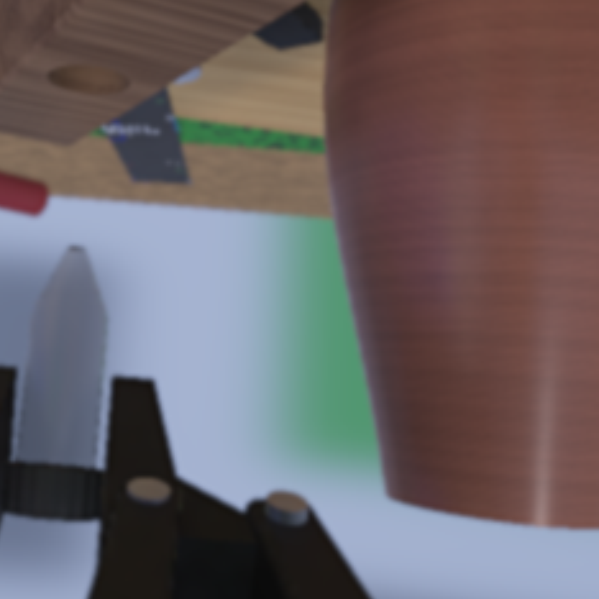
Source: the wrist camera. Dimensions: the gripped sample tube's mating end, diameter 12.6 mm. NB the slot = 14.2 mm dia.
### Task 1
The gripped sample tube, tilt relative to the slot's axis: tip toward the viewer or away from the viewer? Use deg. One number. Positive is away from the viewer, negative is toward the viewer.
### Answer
4
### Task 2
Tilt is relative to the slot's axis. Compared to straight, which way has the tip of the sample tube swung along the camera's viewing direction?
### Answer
Away from the camera
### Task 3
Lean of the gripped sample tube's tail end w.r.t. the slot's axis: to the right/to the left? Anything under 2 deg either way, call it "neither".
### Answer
neither
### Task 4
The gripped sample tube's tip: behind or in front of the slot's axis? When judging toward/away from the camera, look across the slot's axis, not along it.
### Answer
behind
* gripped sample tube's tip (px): (76, 248)
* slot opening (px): (88, 80)
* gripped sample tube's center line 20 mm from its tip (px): (64, 369)
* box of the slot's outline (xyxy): [47, 65, 130, 94]
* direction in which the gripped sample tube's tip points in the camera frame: [0.08, -0.96, 0.26]
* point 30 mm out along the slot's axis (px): (73, 254)
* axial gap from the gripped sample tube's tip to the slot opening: 28.4 mm
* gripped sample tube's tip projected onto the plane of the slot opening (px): (91, 87)
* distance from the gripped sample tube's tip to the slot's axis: 3.3 mm
